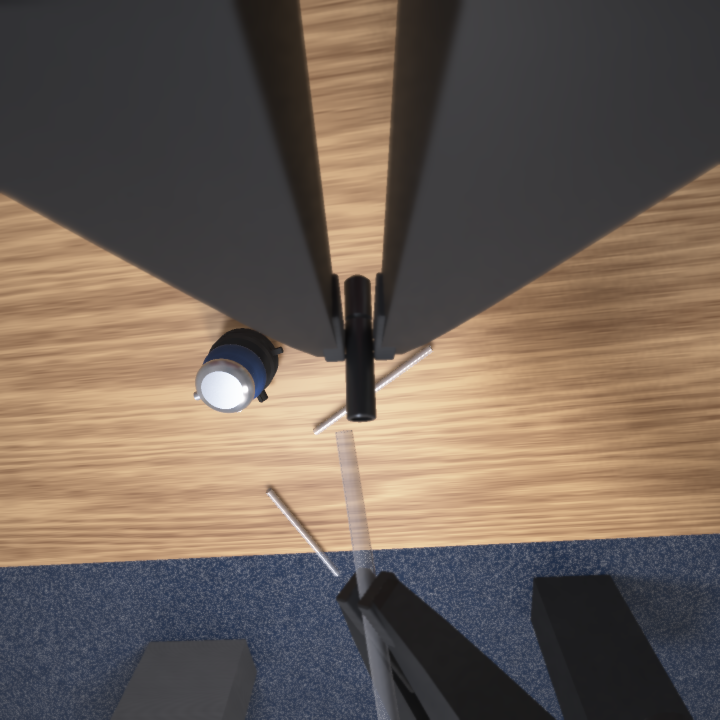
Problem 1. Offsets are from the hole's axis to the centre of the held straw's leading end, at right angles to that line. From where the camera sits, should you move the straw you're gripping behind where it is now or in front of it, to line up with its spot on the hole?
In front
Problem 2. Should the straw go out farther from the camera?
No
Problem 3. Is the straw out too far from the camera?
Yes
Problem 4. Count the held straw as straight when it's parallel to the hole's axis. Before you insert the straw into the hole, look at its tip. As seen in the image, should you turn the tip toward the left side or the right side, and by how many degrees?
The right side, 8 degrees
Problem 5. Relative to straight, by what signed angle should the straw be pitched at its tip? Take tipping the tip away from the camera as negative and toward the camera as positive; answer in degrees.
-5°
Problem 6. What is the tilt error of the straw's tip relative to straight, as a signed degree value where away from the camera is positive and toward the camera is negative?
-5°
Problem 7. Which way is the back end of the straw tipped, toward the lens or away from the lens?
Away from the lens
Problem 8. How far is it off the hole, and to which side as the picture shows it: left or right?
5.4 mm to the left
